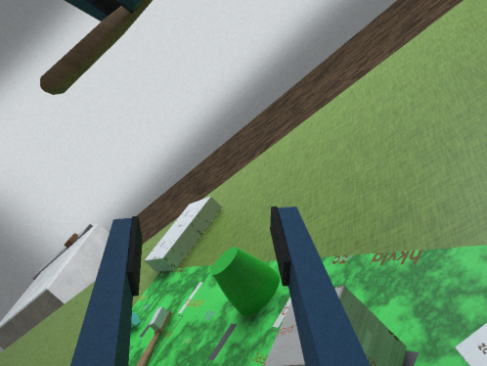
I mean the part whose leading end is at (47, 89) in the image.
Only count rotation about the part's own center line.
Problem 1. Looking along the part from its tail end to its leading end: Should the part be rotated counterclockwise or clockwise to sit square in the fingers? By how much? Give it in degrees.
30° counterclockwise

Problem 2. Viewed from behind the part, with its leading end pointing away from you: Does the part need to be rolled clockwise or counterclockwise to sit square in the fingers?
Counterclockwise

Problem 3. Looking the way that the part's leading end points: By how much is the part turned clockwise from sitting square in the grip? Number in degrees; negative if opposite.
30

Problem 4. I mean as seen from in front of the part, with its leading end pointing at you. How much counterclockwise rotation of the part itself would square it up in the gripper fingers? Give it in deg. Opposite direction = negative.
-30
